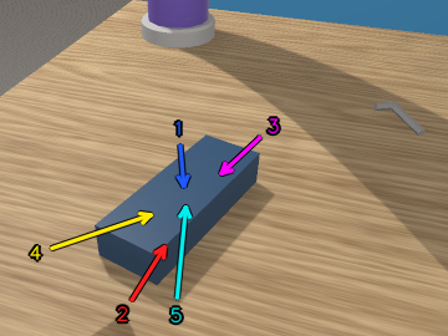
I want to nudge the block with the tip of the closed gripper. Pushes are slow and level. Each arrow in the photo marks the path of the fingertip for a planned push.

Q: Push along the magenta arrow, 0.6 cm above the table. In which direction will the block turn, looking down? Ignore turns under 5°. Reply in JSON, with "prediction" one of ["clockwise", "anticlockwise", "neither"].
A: {"prediction": "neither"}
